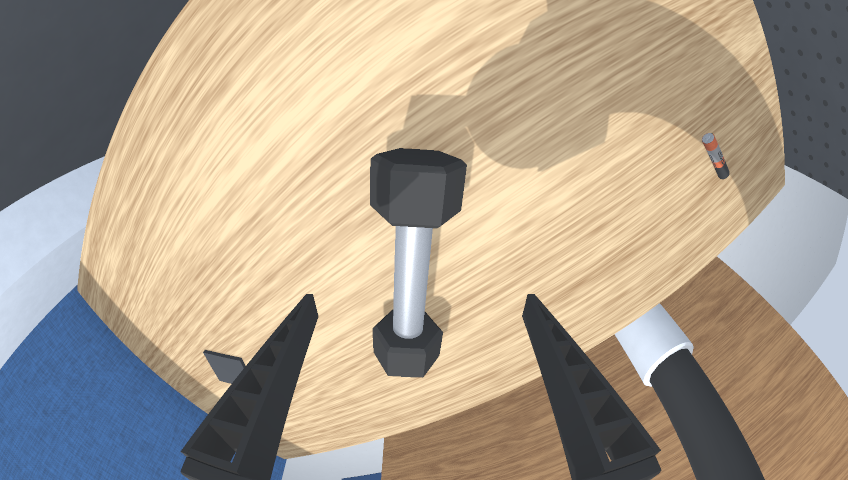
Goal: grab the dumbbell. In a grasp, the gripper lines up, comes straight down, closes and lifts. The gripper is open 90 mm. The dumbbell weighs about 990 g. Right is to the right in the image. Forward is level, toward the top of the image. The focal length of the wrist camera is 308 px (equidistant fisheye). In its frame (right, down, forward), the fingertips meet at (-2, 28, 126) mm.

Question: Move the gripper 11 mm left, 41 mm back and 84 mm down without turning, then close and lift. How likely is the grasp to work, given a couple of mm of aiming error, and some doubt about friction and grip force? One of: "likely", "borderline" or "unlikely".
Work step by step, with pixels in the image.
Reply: Open fingertips: (344, 274) and (468, 275)
Their height above the table: 23 mm
Way in: clear.
The fingers overlap it by 14 mm from their tips.
Width at the pads: 24 mm
Once gripped, the pads press on it head-on.
Weight: about 990 g
Center of mass: (411, 277), 0 mm horizontally from the middle of where it's gripped
The pads can hold that.
Answer: likely

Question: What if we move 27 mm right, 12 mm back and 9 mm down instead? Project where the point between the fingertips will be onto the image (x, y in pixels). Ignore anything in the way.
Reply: (478, 314)

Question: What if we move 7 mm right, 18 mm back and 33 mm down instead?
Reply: (433, 293)

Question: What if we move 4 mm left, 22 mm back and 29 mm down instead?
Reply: (413, 304)

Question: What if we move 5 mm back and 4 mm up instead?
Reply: (420, 324)

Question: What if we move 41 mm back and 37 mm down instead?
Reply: (421, 319)

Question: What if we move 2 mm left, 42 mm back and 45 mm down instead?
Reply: (417, 312)

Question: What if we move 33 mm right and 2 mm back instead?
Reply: (497, 310)
